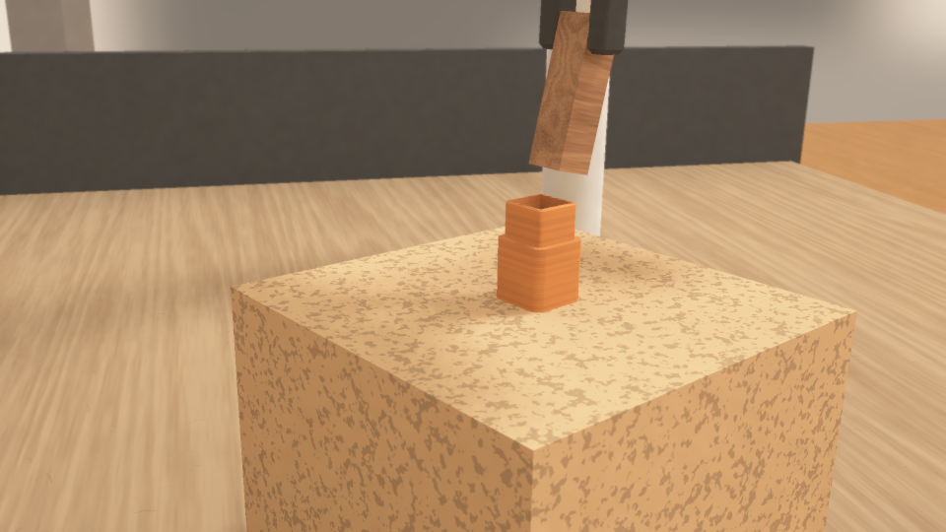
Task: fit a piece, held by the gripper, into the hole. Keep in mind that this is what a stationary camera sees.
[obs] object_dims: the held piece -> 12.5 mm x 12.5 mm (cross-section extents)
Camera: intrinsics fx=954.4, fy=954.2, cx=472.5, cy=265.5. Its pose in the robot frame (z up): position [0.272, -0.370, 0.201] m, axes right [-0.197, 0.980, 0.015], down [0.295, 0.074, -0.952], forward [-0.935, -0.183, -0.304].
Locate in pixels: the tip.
[558, 169]
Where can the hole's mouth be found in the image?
[540, 201]
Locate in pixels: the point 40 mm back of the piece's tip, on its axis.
[587, 33]
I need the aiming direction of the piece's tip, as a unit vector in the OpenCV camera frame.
[-0.20, 0.97, 0.16]
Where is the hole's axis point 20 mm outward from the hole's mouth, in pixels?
[543, 134]
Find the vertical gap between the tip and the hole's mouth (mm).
9 mm
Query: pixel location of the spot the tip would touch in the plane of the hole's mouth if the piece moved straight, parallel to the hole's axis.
[556, 199]
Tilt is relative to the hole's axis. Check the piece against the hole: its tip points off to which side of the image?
Left
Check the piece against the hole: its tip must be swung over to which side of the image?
Right
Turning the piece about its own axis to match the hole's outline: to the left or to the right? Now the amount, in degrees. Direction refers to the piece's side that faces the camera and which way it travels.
0°
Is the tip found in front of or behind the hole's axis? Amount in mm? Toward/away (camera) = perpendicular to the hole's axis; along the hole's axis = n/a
Behind, 3 mm
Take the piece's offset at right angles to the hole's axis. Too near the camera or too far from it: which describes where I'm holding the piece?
Too far from it.
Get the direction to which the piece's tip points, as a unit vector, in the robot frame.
[0.17, -0.15, -0.97]
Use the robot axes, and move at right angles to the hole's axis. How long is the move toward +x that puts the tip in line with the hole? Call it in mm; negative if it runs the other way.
+4
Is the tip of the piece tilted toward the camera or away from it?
toward
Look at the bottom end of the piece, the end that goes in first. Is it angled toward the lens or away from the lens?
toward
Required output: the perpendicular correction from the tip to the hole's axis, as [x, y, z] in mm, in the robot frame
[3.7, -4.3, 0.0]
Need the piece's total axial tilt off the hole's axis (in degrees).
13°
